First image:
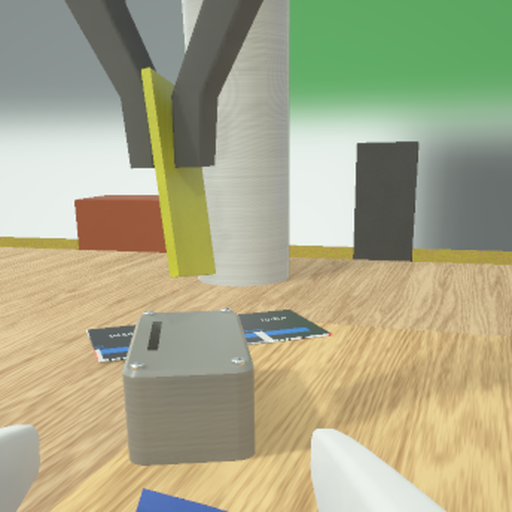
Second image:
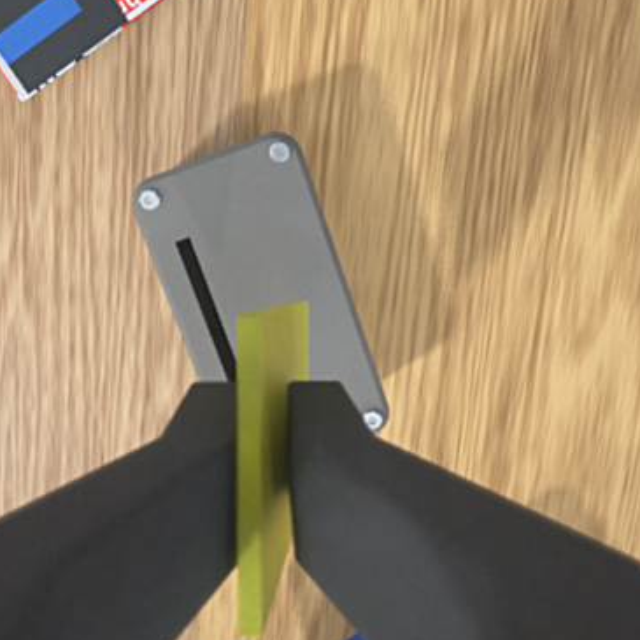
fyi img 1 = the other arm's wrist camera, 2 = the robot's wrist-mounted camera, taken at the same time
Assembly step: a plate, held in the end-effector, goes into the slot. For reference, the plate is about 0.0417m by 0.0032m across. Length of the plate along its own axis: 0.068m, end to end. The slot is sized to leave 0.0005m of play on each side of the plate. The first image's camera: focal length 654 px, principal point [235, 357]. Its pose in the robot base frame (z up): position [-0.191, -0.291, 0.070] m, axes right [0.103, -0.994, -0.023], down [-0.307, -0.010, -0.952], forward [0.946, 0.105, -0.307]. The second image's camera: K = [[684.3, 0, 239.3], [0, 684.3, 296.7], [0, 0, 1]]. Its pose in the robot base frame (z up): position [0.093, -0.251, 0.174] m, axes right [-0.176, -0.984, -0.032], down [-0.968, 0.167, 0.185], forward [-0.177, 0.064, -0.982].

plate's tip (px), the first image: [195, 275]
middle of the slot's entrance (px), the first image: [155, 334]
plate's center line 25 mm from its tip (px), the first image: [185, 206]
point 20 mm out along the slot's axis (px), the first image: [152, 286]
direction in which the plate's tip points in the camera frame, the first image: [0.13, 0.99, 0.11]
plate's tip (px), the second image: [301, 392]
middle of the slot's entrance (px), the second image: [211, 315]
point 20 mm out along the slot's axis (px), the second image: [204, 333]
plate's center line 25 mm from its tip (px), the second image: [288, 413]
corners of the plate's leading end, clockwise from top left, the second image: [294, 300], [308, 300], [309, 485], [295, 484]
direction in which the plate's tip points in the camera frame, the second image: [0.19, -0.02, 0.98]
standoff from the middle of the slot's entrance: 27.0 mm
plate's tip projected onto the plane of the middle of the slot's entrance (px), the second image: [296, 359]
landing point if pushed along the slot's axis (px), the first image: [198, 346]
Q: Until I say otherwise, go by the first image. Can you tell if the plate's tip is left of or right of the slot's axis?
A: right
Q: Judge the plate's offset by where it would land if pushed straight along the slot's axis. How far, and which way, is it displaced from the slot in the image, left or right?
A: 16.4 mm right
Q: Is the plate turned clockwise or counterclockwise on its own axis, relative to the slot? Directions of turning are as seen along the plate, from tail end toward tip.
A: clockwise
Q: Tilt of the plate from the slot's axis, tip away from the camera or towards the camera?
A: towards
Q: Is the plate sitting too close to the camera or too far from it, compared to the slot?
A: Too close
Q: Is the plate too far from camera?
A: No
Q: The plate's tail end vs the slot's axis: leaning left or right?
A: left
